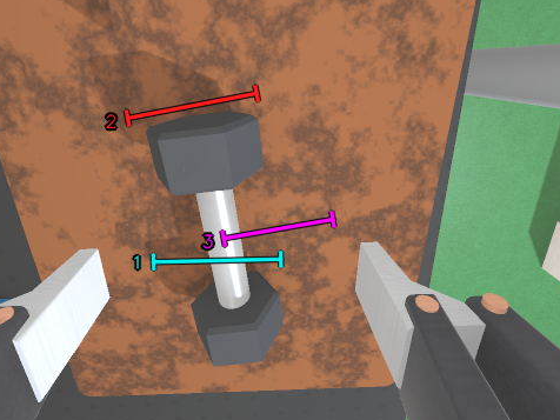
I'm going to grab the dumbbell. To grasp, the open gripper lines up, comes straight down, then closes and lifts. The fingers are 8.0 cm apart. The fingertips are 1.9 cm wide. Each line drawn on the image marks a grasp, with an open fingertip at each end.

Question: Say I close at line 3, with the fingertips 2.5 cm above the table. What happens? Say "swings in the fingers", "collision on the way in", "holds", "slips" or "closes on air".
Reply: collision on the way in
